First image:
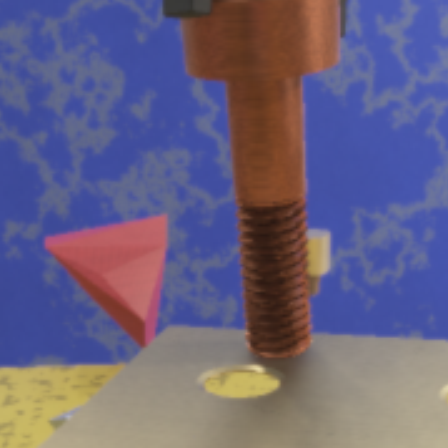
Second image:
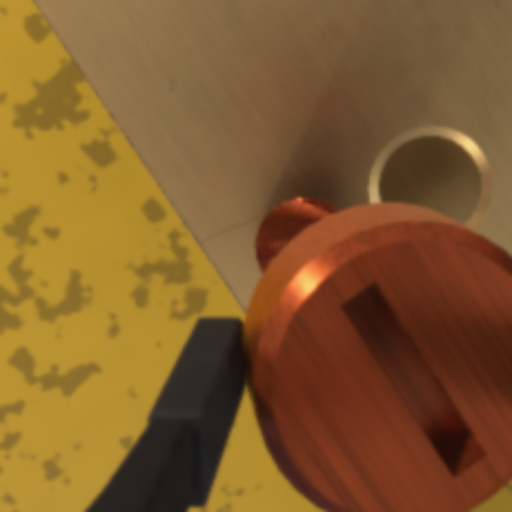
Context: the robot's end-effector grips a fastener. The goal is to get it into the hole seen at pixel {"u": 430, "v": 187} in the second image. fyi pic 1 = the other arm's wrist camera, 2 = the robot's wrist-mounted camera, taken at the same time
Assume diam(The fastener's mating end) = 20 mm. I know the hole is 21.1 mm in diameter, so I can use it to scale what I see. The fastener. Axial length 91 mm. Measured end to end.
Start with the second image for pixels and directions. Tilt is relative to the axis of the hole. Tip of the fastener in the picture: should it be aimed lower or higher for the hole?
higher
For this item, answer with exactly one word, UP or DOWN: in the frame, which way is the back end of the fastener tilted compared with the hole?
UP
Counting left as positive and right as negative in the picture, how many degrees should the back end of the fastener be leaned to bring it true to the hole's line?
7°
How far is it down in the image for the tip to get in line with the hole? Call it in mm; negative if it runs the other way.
-10.8
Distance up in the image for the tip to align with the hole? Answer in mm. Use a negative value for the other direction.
10.8
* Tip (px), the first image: (279, 344)
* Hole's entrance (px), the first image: (241, 380)
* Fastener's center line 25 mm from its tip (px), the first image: (274, 261)
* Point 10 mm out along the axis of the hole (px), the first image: (240, 344)
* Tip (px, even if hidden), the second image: (303, 244)
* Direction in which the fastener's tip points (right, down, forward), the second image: [-0.23, -0.08, 0.97]
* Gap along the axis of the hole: 1.4 mm
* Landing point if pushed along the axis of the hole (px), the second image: (303, 243)
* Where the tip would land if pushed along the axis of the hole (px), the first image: (279, 349)
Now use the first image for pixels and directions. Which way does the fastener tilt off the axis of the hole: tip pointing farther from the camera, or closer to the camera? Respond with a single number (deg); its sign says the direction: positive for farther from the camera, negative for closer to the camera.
7
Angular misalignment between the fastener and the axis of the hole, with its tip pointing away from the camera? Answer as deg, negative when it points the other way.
7
